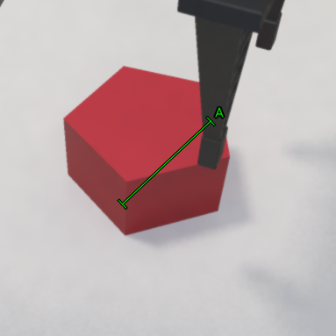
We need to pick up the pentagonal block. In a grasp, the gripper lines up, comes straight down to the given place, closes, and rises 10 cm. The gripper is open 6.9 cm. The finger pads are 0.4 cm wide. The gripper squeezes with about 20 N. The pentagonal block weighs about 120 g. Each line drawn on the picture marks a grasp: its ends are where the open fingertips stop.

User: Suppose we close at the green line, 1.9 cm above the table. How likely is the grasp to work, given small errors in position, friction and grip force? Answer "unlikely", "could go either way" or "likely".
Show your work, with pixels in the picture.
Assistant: Open fingertips: (122, 204) and (210, 121)
Way in: a finger hits the pentagonal block at (127, 180).
Answer: unlikely
